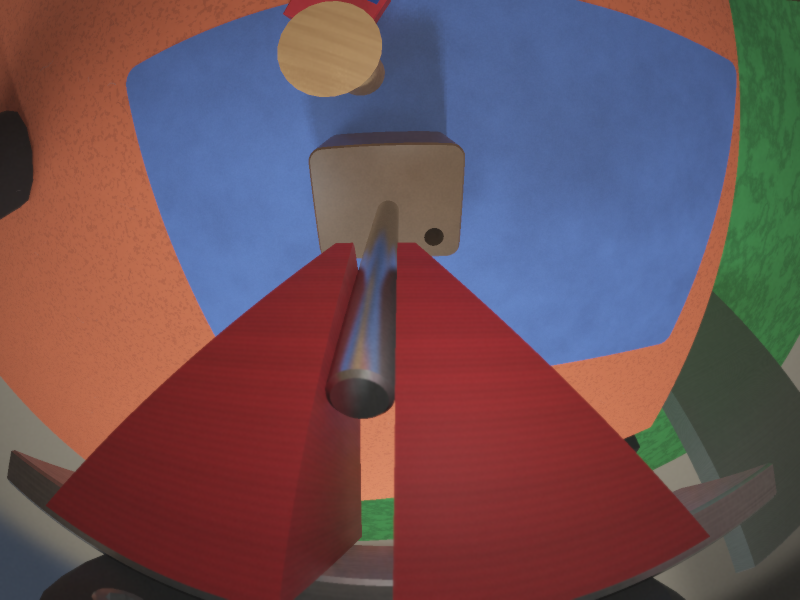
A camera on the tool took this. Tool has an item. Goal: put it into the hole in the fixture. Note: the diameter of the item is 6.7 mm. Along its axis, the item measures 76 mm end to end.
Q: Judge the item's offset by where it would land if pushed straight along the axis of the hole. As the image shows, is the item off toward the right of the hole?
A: No
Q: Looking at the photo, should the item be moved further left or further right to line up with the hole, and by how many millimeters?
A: Further right, 13.6 mm
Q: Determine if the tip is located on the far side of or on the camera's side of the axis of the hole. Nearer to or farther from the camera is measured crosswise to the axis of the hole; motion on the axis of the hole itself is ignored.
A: camera's side
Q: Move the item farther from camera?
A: Yes
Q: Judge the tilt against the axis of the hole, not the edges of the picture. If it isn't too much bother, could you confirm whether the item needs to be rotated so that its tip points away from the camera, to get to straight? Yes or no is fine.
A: No
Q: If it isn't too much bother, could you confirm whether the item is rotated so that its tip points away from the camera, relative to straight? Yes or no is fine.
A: Yes
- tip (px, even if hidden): (388,210)
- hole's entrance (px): (434,237)
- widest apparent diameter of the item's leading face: 18 px
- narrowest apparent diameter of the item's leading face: 17 px
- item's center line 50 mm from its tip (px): (376,279)
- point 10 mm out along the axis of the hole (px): (437,248)
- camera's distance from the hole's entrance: 12.6 cm
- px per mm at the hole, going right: 2.6
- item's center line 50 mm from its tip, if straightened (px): (388,312)
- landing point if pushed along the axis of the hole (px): (388,192)
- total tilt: 8 degrees
